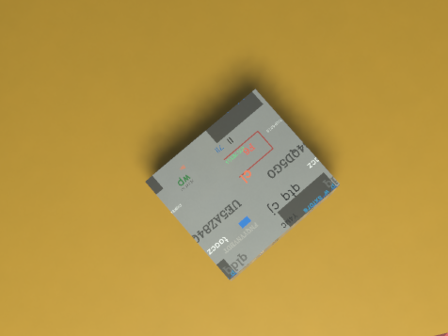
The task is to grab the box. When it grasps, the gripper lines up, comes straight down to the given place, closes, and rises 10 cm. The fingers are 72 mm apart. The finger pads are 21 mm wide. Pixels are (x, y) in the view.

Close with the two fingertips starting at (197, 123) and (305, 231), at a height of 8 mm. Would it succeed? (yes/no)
yes
